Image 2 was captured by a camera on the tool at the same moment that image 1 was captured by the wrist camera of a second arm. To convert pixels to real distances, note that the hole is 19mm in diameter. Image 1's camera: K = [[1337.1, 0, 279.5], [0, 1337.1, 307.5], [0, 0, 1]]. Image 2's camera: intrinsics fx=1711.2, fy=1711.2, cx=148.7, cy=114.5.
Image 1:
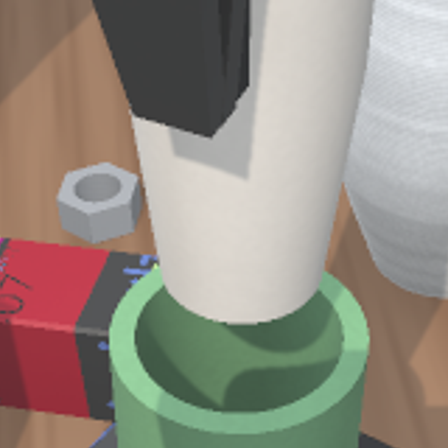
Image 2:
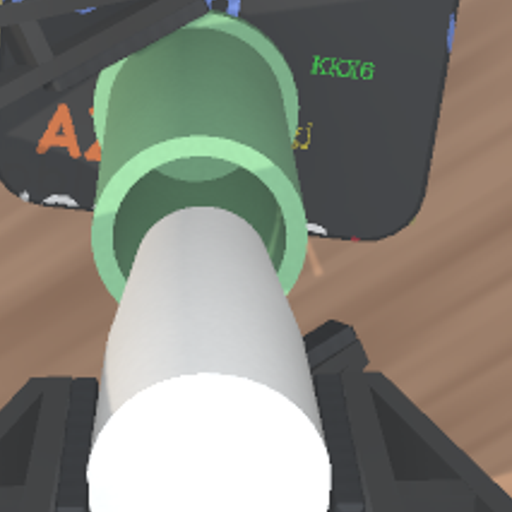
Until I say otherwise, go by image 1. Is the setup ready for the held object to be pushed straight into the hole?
Yes. It's lined up and straight, so guide it straight in.
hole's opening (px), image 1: [239, 334]
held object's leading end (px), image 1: [241, 266]
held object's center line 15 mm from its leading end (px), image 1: [243, 126]
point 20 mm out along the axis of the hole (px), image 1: [241, 160]
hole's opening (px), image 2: [199, 238]
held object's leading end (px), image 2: [202, 268]
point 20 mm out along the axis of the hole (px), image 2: [201, 315]
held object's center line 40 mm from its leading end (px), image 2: [208, 459]
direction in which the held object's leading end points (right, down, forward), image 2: [0.02, -0.31, 0.95]
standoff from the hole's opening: 8.3 mm
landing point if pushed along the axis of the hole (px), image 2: [201, 239]
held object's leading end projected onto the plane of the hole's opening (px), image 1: [241, 332]
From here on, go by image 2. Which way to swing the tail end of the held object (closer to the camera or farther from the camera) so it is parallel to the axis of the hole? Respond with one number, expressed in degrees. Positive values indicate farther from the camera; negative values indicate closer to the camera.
0
